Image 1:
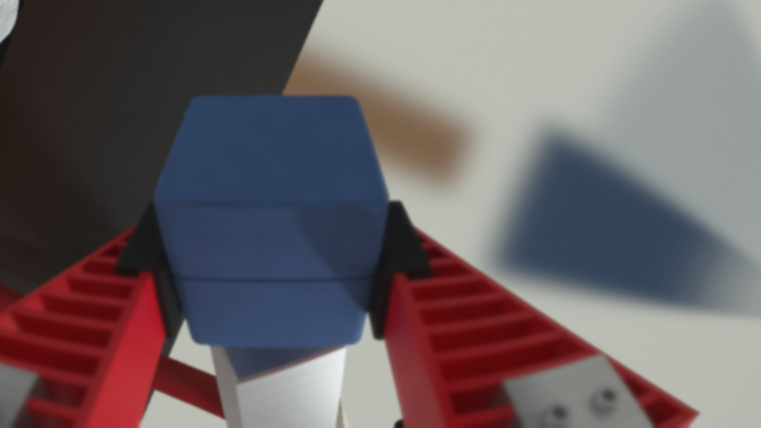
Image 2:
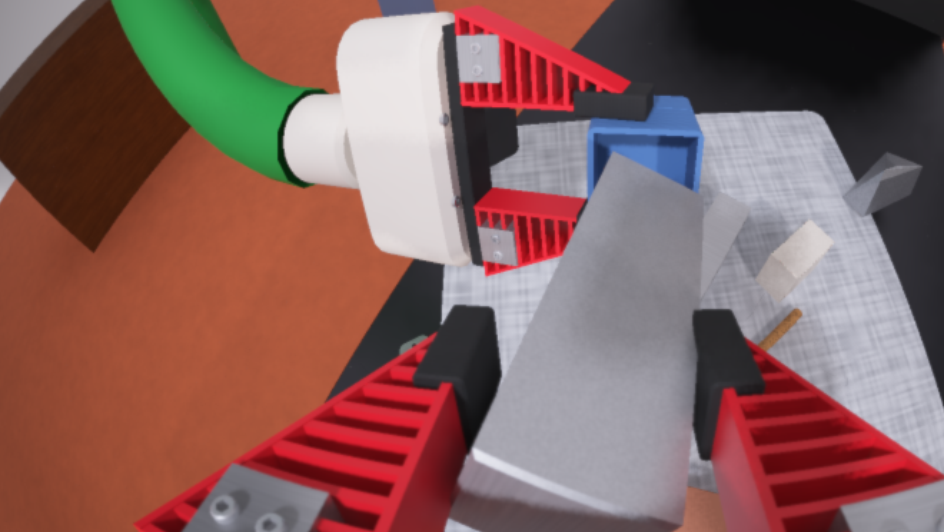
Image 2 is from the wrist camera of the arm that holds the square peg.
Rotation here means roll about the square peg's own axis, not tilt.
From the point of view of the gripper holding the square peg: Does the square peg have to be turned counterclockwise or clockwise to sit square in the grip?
Counterclockwise
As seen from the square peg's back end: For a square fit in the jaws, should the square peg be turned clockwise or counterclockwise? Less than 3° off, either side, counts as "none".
Counterclockwise
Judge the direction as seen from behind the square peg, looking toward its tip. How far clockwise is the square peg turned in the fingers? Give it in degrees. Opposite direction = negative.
23
